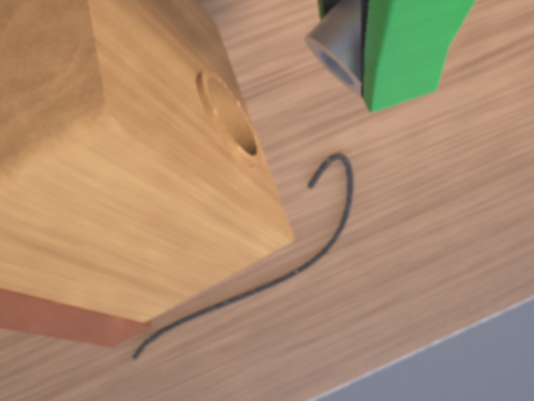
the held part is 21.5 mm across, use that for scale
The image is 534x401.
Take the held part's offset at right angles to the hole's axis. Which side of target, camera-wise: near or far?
Near.

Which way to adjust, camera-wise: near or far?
Far.

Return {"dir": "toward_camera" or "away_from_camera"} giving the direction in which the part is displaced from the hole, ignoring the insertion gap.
{"dir": "toward_camera"}

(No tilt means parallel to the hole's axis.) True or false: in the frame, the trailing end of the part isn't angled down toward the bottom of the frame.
True

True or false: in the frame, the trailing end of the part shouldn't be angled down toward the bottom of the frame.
False

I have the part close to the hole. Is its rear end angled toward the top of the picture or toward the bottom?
Top

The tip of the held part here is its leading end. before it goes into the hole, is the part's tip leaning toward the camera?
yes

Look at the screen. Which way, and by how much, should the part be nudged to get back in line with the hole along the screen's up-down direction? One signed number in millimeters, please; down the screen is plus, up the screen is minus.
-2 mm

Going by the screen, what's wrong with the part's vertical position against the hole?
It's low
